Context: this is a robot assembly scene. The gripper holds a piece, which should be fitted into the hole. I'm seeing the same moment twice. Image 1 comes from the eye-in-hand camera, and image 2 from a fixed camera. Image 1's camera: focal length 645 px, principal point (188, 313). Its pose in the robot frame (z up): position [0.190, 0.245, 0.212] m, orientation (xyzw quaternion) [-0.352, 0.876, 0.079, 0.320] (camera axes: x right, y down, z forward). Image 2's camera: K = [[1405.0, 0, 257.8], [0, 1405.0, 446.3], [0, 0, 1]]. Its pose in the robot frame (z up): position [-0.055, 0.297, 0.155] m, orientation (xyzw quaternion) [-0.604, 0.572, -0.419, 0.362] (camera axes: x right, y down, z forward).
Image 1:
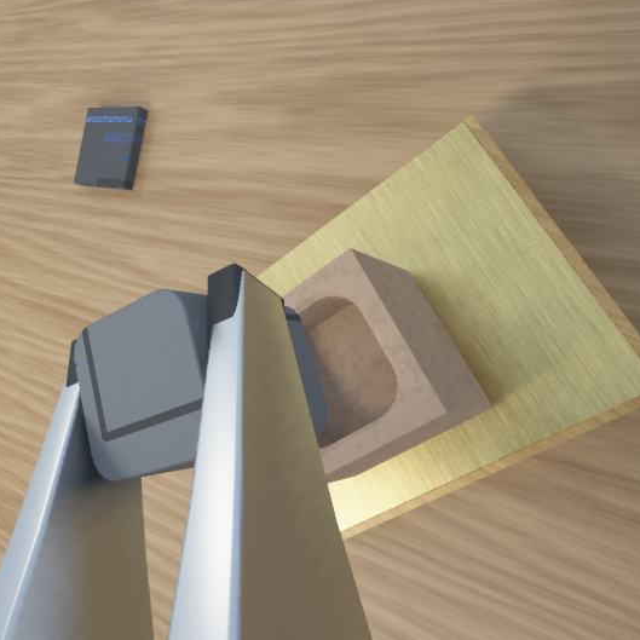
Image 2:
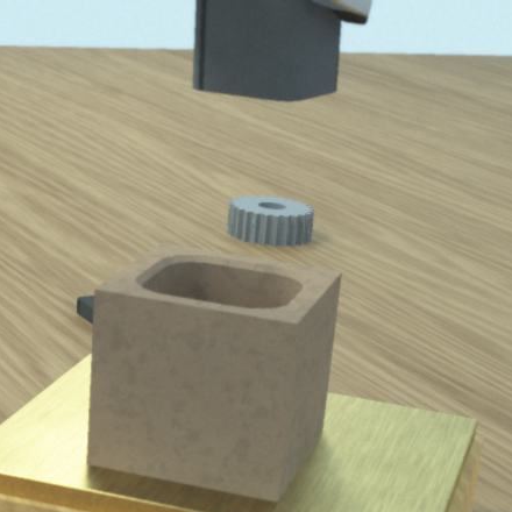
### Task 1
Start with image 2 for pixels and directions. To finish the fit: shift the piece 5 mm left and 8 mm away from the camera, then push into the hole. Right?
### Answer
No. Swing the piece's back end 2.2° right, pivoting on its leading end. Twist it 12.3° counterclockwise, as seen from its back end. Then make that move, and guide it straight in.

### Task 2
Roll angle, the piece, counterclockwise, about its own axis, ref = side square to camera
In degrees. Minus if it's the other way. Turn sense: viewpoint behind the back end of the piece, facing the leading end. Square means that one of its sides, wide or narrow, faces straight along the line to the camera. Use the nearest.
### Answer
-26.8
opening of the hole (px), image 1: (319, 372)
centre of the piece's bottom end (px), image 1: (258, 383)
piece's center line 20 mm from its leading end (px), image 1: (187, 385)
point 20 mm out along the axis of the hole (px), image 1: (277, 371)
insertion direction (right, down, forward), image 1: [0.62, 0.09, 0.78]
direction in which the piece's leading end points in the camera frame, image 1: [0.64, 0.07, 0.76]
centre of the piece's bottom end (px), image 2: (265, 89)
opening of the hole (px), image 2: (224, 280)
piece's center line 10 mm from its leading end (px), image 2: (268, 38)
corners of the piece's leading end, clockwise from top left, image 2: (183, 88), (240, 77), (344, 90), (292, 103)
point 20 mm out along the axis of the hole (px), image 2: (232, 189)
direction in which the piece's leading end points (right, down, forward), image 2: [-0.05, 0.92, 0.38]
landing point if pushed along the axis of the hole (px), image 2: (246, 293)
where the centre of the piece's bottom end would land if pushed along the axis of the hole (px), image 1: (356, 383)

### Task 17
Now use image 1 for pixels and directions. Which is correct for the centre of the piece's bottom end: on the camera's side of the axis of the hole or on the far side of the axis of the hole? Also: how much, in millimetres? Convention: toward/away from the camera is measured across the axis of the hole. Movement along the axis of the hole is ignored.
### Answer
9 mm to the camera's side
